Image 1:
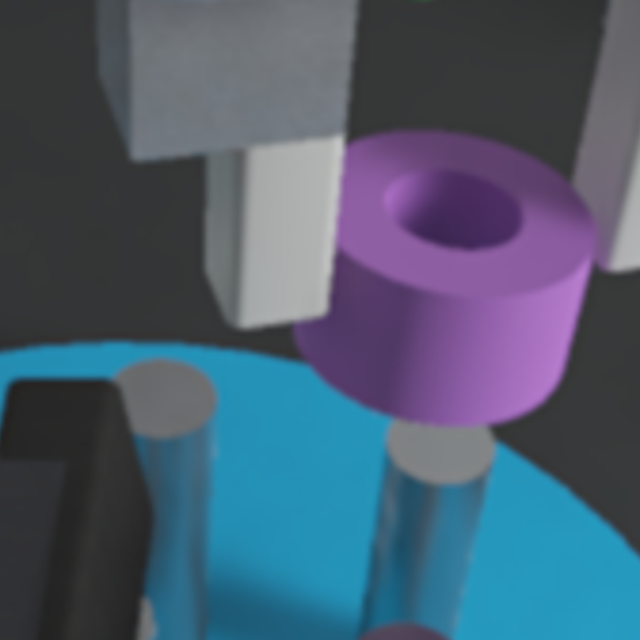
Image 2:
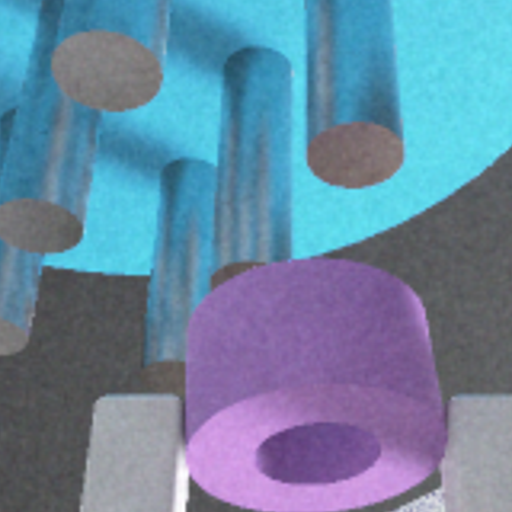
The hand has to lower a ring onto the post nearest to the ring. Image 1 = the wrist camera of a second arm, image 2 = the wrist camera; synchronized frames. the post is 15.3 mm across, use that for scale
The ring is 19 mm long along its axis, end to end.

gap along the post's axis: 27.9 mm
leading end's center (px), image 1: (429, 338)
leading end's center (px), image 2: (306, 333)
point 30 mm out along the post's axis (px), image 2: (363, 323)
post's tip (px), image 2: (355, 156)

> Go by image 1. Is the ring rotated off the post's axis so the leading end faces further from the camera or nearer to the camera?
nearer

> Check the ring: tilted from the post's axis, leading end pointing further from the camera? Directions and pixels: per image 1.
no
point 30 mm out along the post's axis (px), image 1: (470, 283)

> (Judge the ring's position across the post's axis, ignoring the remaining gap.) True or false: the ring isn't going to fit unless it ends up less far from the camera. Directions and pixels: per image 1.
False

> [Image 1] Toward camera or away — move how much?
9.0 mm away from the camera.
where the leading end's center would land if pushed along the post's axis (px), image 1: (404, 485)
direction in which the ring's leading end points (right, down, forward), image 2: [-0.07, -0.76, 0.64]

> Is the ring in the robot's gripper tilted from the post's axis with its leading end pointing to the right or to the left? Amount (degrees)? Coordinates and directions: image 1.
1.3° left
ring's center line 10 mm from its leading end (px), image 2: (311, 393)
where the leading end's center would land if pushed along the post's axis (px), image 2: (305, 182)

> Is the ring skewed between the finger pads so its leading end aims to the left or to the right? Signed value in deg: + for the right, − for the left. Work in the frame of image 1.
-3.7
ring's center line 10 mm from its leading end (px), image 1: (442, 273)
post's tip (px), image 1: (441, 443)
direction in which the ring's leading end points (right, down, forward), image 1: [-0.17, 0.75, 0.63]

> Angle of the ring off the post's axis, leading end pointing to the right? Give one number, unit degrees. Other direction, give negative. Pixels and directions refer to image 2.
-3.9

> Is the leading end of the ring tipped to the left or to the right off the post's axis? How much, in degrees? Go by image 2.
3.9° left
